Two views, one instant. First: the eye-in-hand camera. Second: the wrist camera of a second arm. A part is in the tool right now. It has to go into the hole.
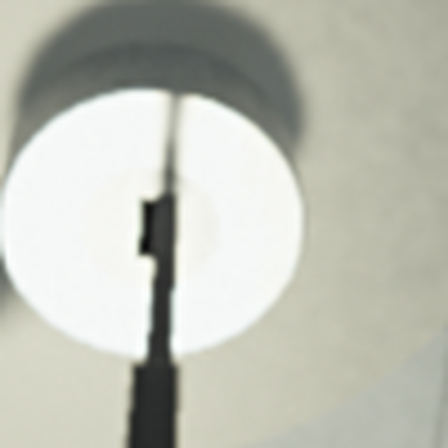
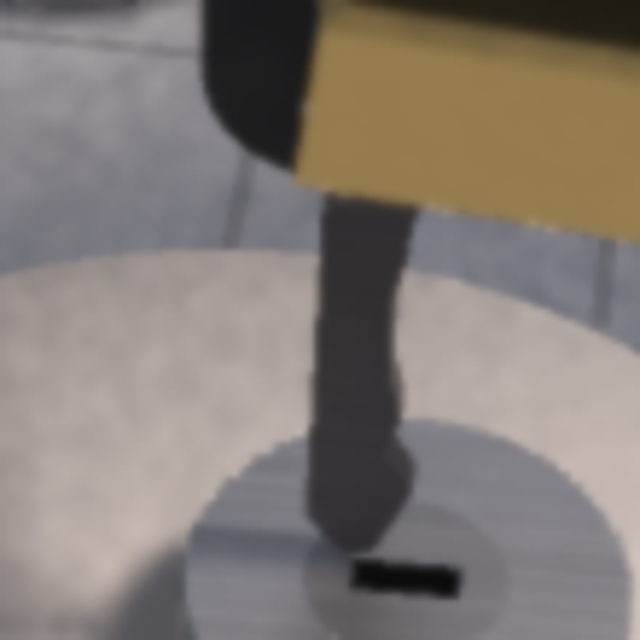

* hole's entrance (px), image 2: [406, 579]
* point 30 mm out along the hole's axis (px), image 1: [154, 438]
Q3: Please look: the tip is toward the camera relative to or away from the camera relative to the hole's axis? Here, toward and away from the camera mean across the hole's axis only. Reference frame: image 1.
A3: toward
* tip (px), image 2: [357, 537]
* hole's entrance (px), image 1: [150, 228]
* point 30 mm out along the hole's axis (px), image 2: [431, 208]
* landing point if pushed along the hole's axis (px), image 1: [168, 198]
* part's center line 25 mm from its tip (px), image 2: [379, 248]
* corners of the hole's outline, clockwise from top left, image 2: [353, 557], [462, 567], [459, 600], [349, 590]
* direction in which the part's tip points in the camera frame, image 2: [0.00, 0.62, 0.79]
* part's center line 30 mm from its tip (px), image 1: [155, 423]
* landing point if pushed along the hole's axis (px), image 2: [356, 555]
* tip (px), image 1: [168, 207]
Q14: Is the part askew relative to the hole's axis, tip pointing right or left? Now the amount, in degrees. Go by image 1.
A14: right, 3.0°
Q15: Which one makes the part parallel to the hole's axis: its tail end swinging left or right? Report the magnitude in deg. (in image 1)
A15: right, 3.0°
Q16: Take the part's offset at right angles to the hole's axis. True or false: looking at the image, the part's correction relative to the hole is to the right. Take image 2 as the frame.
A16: True
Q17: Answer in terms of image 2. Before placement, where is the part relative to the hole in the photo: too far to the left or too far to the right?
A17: It's too far to the left.
